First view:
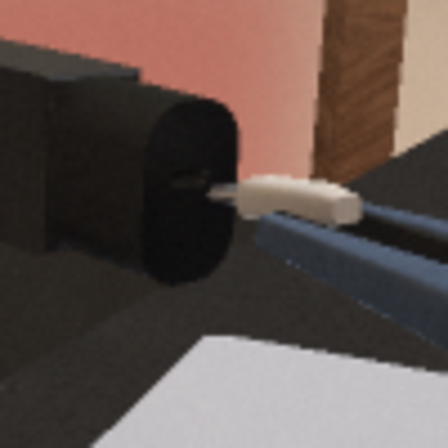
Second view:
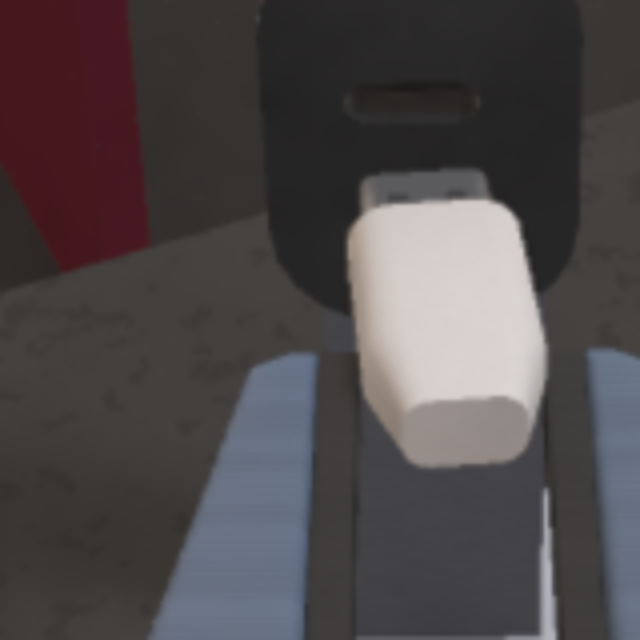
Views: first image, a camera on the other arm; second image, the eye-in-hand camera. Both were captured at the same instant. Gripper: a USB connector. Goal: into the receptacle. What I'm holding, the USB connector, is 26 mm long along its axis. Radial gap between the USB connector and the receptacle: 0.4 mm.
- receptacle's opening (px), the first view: [189, 177]
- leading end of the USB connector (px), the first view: [224, 192]
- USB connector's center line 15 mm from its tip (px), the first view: [293, 201]
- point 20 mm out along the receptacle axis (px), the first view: [270, 203]
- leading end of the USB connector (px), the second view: [423, 186]
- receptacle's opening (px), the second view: [412, 102]
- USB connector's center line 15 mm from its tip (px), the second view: [445, 317]
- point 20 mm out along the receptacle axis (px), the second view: [411, 294]
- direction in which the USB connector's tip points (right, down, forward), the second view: [-0.09, -0.44, 0.89]
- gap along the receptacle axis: 8 mm
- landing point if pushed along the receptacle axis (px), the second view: [422, 111]
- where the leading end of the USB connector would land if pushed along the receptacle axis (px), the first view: [192, 181]
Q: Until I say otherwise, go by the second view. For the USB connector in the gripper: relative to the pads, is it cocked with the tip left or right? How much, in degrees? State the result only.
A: 5° left
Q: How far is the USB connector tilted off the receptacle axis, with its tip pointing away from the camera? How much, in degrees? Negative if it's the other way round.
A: 6
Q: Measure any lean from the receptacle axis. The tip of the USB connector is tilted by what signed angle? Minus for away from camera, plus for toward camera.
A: -6°
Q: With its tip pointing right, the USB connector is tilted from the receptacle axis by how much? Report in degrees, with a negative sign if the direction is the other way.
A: -5
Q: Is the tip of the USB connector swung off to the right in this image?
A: No.
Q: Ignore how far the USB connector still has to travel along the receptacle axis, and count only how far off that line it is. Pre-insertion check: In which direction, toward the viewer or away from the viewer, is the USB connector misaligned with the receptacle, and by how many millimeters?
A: Away from the viewer, 1 mm
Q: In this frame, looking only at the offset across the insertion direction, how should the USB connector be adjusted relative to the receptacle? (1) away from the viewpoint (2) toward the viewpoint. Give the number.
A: 2
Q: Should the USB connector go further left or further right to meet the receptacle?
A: left
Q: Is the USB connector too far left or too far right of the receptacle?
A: right
